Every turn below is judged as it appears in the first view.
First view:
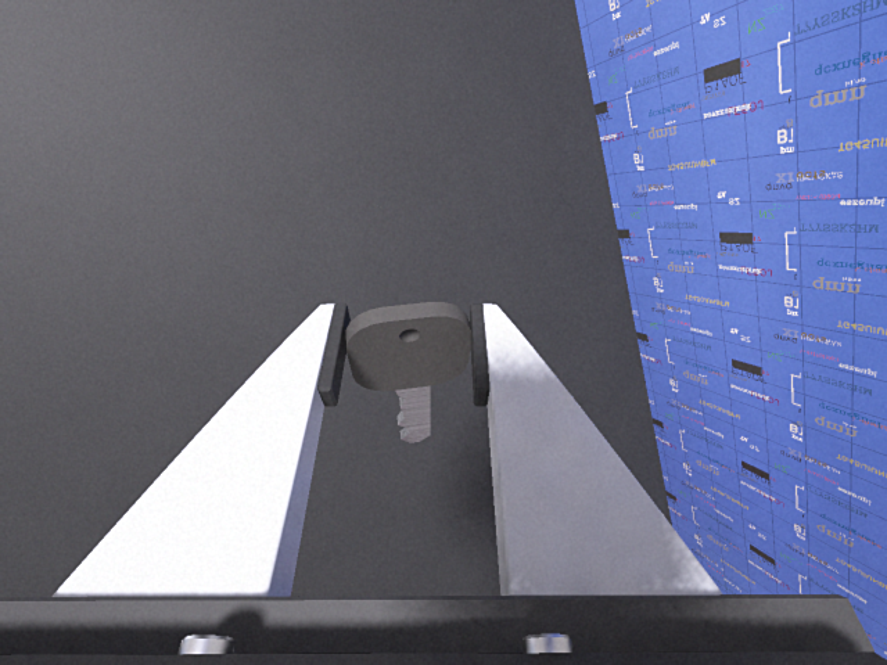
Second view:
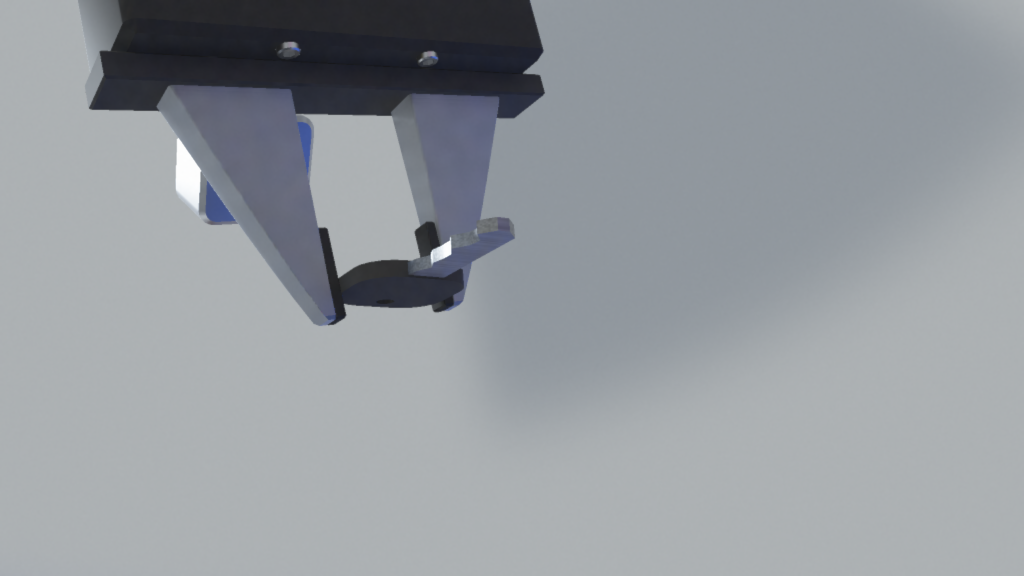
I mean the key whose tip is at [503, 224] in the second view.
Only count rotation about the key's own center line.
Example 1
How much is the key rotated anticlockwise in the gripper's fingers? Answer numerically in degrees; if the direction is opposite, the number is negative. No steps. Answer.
+9
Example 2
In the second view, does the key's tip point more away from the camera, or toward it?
Toward
